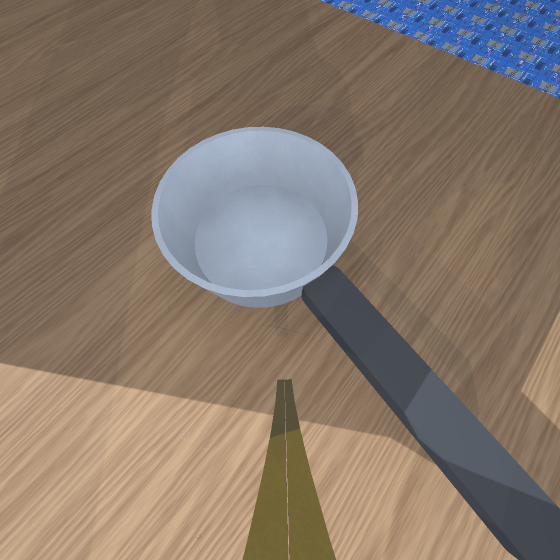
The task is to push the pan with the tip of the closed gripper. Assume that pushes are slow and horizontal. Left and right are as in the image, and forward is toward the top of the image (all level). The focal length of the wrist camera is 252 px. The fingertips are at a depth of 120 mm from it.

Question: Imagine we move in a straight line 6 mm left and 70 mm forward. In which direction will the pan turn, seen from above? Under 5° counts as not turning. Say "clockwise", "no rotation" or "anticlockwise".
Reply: no rotation
